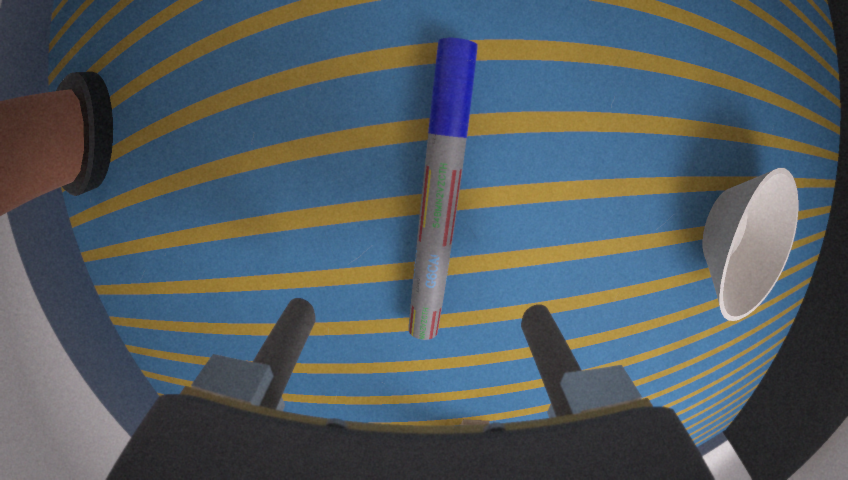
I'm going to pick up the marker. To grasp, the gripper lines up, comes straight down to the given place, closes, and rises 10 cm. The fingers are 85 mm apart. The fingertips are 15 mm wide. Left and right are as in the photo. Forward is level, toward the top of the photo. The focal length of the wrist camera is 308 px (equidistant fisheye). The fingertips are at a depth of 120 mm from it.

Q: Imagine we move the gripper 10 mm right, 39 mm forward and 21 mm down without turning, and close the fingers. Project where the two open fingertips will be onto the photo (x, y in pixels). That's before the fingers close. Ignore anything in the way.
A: [338, 205] and [541, 212]

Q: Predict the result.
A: The fingers miss it, and close on air.

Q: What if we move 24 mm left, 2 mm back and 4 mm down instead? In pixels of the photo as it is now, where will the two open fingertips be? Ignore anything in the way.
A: [269, 307] and [463, 318]

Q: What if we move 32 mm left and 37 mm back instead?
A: [271, 367] and [441, 382]
